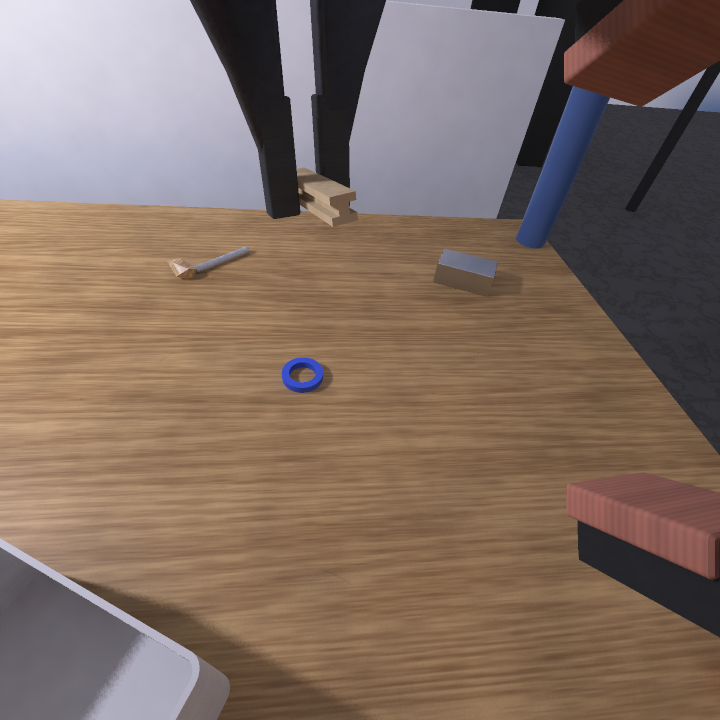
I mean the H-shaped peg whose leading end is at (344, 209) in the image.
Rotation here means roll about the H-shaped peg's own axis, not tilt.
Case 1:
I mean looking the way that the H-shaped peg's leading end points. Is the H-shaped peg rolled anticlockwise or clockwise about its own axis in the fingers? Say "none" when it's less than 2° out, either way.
clockwise

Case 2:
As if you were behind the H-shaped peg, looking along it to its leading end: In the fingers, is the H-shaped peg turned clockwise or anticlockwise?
clockwise
